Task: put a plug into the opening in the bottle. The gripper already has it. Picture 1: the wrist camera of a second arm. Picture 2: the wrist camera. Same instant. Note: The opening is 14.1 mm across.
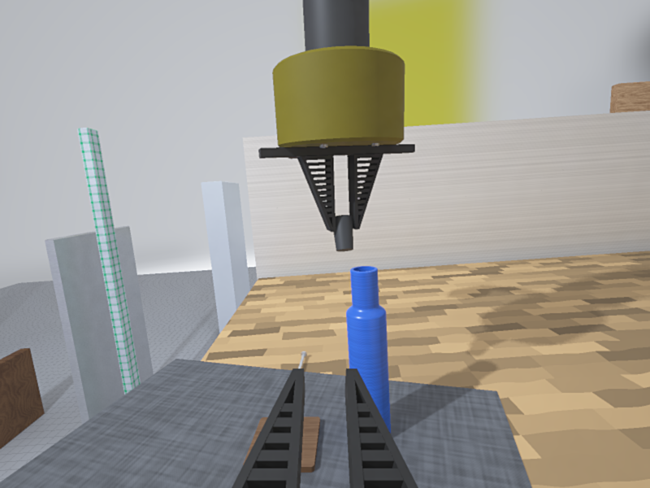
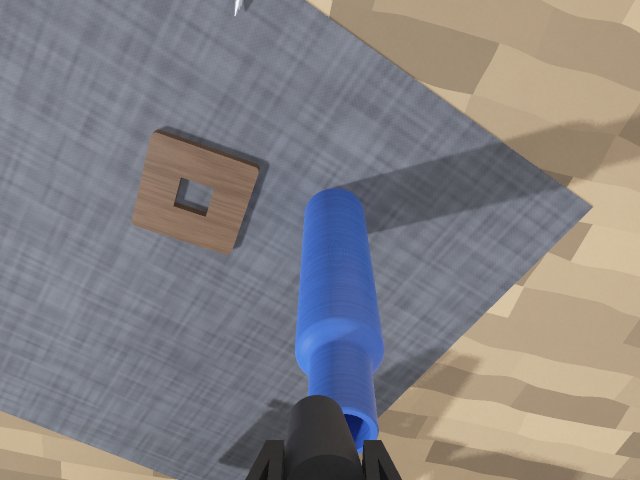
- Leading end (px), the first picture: (344, 250)
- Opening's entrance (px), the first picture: (363, 268)
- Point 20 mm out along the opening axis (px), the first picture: (362, 238)
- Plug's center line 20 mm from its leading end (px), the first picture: (342, 222)
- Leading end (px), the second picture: (316, 420)
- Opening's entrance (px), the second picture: (342, 433)
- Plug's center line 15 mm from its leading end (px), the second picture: (321, 463)
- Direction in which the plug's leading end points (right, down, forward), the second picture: [-0.08, -0.19, 0.98]
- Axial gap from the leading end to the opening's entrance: 11 mm
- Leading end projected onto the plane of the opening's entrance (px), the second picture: (316, 384)
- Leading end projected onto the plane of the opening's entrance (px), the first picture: (345, 265)
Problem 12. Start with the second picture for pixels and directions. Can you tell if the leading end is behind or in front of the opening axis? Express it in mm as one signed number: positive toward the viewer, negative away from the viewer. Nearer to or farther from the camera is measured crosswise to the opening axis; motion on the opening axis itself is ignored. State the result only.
17
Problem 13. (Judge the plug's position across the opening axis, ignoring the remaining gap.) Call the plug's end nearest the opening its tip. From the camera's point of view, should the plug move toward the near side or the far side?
Toward the far side.
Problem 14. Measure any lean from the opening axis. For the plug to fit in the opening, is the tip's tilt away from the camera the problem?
Yes
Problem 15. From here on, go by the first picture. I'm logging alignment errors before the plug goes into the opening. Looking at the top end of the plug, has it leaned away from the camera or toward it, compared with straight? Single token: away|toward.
away
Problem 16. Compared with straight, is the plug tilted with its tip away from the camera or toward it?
It's tilted with its tip toward the camera.
